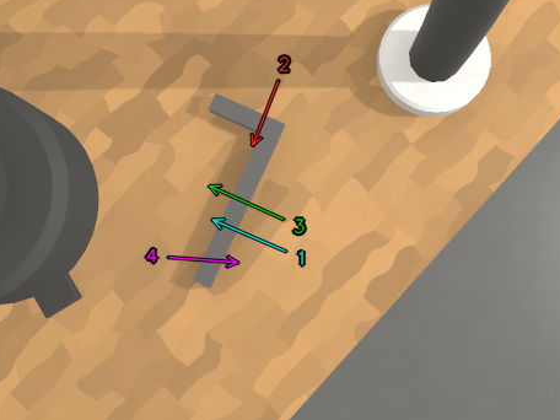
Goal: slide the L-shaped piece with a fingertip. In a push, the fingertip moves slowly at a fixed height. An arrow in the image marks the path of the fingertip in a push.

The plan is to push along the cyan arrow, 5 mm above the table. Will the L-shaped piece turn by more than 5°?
Yes.
